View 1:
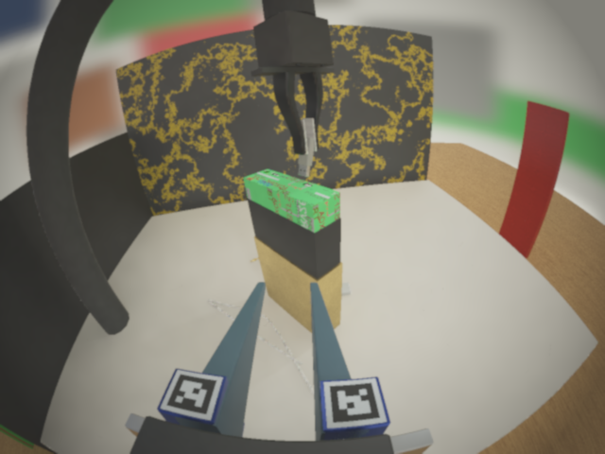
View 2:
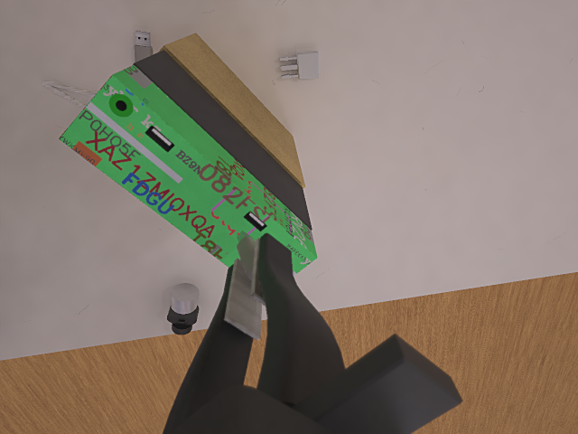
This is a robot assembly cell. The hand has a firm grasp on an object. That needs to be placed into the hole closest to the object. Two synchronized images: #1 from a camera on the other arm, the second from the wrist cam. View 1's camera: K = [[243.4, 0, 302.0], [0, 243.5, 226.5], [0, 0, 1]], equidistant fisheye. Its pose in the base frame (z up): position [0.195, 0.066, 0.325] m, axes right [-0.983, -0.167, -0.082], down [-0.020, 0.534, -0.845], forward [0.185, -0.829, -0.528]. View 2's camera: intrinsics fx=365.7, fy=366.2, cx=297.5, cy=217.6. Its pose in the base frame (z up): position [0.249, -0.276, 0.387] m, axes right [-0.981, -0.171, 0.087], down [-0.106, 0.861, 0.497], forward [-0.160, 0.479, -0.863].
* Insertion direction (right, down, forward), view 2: [-0.09, -0.50, 0.86]
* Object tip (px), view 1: (303, 175)
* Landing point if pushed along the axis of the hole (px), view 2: (249, 227)
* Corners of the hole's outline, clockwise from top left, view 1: (301, 184), (305, 183), (313, 185), (309, 187)
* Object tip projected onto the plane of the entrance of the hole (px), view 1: (304, 186)
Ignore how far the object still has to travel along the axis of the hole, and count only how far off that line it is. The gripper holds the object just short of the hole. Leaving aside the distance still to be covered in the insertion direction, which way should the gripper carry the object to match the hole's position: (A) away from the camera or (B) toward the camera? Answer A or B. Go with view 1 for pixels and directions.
A
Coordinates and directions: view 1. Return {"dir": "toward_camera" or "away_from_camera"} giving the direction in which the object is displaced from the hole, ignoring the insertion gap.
{"dir": "toward_camera"}
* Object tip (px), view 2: (248, 240)
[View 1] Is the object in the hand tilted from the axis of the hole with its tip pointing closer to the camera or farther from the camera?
Closer
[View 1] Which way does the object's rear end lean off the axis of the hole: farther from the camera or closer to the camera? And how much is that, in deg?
11° farther
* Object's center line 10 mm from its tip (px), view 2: (252, 248)
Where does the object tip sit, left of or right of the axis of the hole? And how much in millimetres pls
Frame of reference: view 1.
3 mm left
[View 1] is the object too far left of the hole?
yes
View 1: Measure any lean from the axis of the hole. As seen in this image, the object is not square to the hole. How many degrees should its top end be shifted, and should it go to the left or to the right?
12 degrees, to the left
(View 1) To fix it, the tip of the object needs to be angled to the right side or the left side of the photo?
It needs to be angled to the right side.
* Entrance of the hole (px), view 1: (307, 185)
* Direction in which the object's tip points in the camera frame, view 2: [-0.28, -0.31, 0.91]
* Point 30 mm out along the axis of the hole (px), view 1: (305, 159)
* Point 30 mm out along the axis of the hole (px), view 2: (254, 255)
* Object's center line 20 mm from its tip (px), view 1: (305, 157)
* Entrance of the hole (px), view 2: (255, 221)
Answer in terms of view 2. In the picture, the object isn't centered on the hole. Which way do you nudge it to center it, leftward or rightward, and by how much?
Rightward, 3 mm
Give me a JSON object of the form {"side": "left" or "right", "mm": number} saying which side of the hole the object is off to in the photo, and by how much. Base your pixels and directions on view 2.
{"side": "left", "mm": 3}
